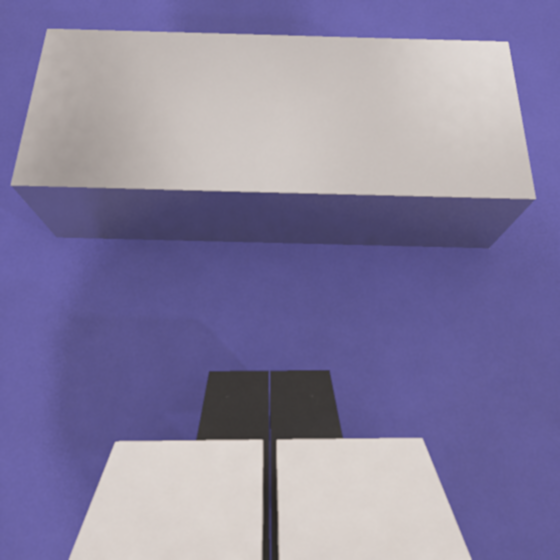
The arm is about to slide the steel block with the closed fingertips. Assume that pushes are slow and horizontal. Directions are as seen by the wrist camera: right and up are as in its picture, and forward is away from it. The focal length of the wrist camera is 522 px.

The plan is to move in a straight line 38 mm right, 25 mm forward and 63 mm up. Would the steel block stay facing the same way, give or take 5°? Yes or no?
No
